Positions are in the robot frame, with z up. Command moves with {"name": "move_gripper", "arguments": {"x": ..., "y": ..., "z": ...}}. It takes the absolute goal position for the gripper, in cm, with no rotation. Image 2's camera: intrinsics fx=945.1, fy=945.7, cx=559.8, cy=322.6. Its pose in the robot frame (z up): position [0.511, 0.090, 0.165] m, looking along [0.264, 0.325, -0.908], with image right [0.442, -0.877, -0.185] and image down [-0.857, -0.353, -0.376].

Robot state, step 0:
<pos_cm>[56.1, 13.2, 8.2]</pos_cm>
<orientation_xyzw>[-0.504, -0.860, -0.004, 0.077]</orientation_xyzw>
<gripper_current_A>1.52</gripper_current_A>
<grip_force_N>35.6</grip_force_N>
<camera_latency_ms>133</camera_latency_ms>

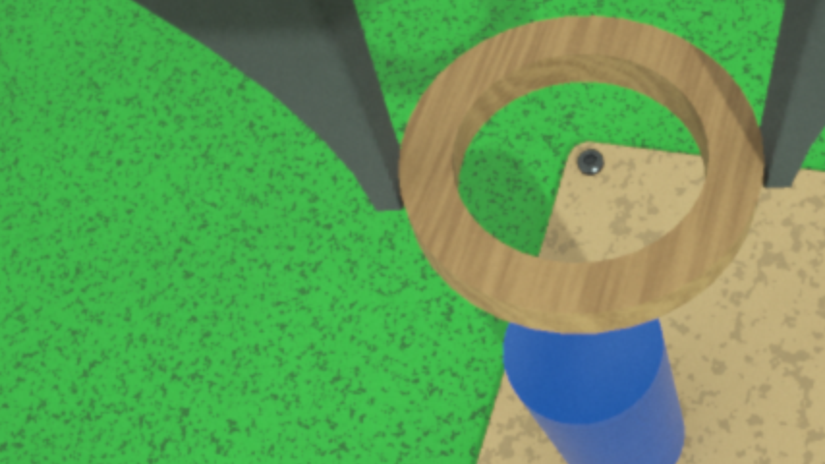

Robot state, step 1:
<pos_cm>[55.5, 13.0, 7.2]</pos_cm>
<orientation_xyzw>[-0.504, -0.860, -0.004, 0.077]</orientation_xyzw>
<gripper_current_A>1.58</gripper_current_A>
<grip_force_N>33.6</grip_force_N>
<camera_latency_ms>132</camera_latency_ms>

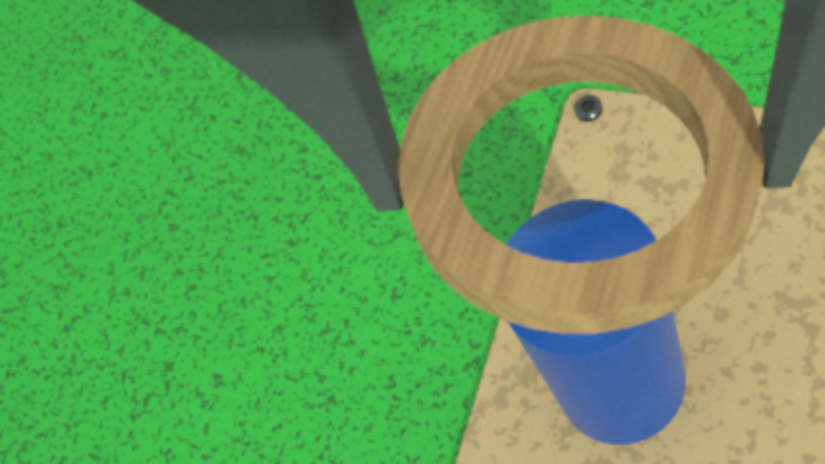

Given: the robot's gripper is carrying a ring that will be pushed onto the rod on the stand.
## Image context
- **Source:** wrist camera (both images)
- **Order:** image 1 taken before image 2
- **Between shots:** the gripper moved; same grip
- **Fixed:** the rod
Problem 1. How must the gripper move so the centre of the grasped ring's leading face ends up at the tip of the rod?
{"name": "move_gripper", "arguments": {"x": 55.1, "y": 13.2, "z": 5.1}}
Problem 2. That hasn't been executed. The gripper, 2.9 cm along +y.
{"name": "move_gripper", "arguments": {"x": 55.5, "y": 15.9, "z": 7.2}}
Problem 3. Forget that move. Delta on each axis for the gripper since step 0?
[-0.6, -0.2, -1.0]
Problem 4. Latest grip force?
33.6 N
